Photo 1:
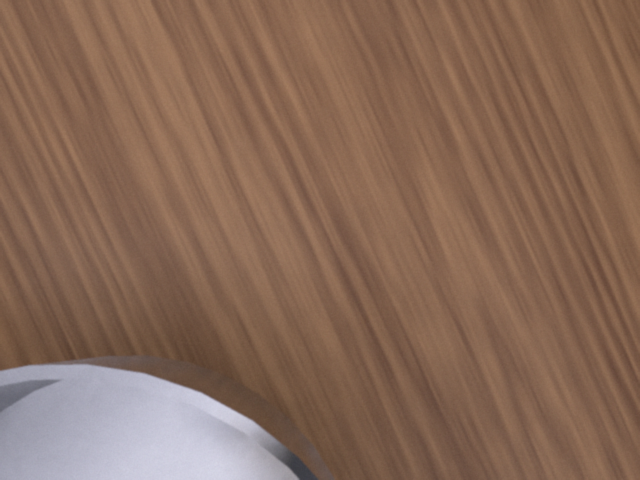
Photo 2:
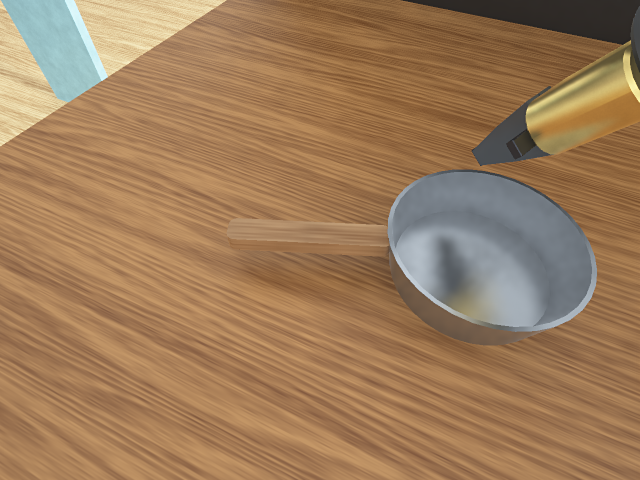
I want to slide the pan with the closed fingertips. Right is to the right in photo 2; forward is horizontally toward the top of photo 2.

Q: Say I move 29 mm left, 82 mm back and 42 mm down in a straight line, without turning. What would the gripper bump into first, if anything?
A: Nothing
